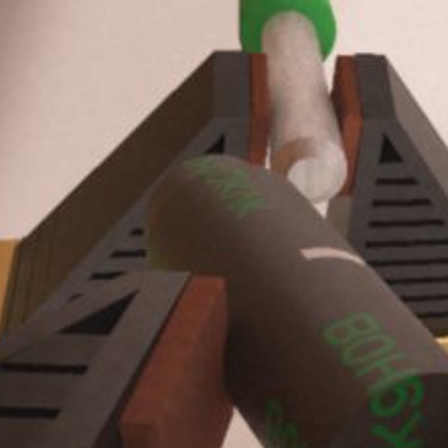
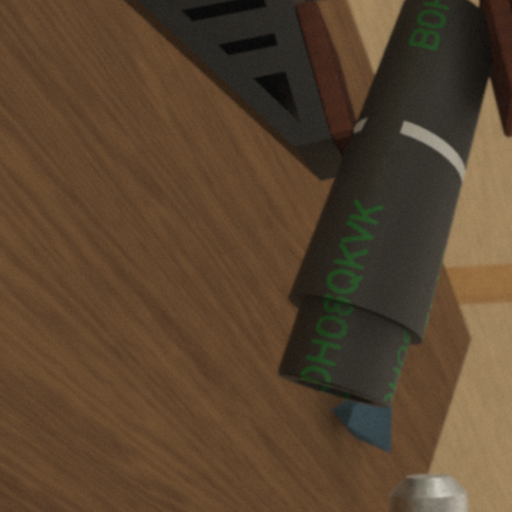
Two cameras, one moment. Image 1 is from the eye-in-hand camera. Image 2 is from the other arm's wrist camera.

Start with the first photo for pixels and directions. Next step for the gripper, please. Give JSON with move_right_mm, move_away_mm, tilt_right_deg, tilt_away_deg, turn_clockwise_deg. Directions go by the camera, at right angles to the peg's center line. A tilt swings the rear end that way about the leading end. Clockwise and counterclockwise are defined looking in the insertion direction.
{"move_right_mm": 10.7, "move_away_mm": 1.3, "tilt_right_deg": -16, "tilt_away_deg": 6, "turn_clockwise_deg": 0}
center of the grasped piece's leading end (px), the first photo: [209, 215]
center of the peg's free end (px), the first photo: [309, 178]
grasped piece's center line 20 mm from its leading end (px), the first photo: [269, 289]
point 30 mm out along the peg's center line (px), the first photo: [331, 323]
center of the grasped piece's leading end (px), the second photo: [334, 392]
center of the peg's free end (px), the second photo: [428, 476]
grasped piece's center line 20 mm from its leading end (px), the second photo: [384, 234]
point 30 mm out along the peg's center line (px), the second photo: [425, 217]
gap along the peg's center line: 10 mm
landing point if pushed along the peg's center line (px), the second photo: [335, 477]
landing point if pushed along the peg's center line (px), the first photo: [212, 175]

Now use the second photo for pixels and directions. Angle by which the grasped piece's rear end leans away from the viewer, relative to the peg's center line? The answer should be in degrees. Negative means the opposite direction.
4

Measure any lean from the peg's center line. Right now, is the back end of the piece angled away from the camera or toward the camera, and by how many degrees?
Away from the camera, 4 degrees
